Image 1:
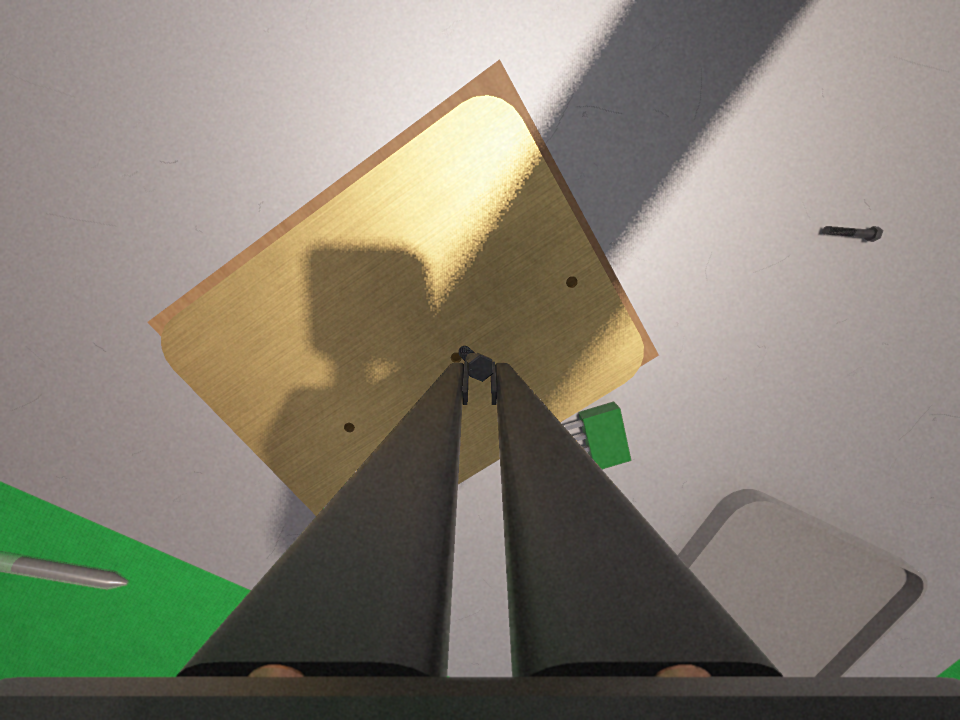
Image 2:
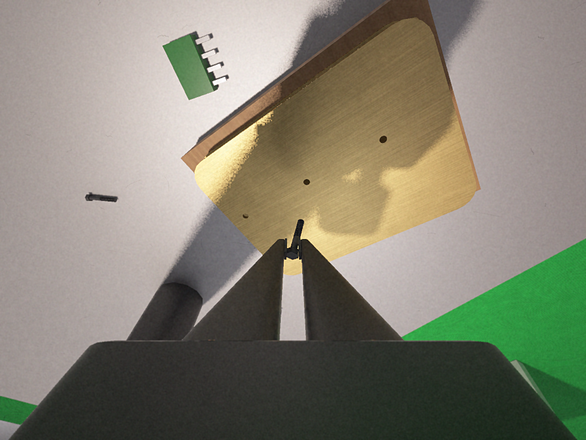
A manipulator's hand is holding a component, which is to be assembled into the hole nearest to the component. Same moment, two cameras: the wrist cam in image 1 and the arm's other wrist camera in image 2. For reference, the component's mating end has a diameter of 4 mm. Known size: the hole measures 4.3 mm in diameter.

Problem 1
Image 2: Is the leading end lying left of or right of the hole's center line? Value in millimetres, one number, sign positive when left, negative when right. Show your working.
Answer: Leading end at (301, 221), hole at (306, 182)
Gap along the axis ≈ 29.1 mm
Pushed straight in, it lands at (302, 196)
Its miss has a component of 3.5 px left
Scale that way ≈ 1.5 px/mm
Offset = 3.5 / 1.5 = 2.3 mm
Final answer: 2.3

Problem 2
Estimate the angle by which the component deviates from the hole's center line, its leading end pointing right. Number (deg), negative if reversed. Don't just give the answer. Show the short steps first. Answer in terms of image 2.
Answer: Leading end at (301, 221)
20 mm back along its center line: (294, 246)
If it were straight, that would be at (299, 243)
The difference has a component of 5.3 px left
At about 1.9 px/mm, that's 5.3 / 1.9 = 2.8 mm
Its back end leans asin(2.8 / 20) = 8° that way, so its leading end points right
Final answer: 8

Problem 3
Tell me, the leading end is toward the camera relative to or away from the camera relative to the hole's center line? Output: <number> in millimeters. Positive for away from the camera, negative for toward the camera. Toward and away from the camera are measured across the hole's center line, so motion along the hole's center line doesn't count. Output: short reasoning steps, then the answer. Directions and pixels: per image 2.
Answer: Image 2: leading end at (301, 221), hole at (306, 182)
Image 1: leading end at (464, 351), hole at (456, 357)
Let g be the gap along the axis, d the offset away from image 2's camera, and s the offset to the right in image 2
s ≈ -2.3 mm
In image 2 it looks 22.9 mm out along the axis: 0.45 g + 0.89 d + 0.01 s = 22.9
In image 1 it looks -1.9 mm out along the axis: 0.3 g - 0.95 d - 0.02 s = -1.9
Solving: g = 28.9 mm, d = 11.2 mm
Final answer: 11.2

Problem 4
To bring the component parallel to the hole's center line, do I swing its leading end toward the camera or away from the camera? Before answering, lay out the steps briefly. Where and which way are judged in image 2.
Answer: Leading end at (301, 221)
20 mm back along its center line: (294, 246)
If it were straight, that would be at (299, 243)
The difference has a component of 3.5 px away from the camera
At about 1.45 px/mm, that's 3.5 / 1.45 = 2.4 mm
Its back end leans asin(2.4 / 20) = 7° that way, so its leading end points toward the camera
Final answer: Away
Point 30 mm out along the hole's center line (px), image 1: (456, 385)
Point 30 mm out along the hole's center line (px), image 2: (305, 206)
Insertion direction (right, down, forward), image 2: [0.06, -0.58, 0.81]
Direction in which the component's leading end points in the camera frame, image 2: [0.20, -0.66, 0.72]
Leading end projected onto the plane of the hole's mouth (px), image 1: (462, 329)

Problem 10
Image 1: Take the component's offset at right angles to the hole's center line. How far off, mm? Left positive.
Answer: -2.9 mm
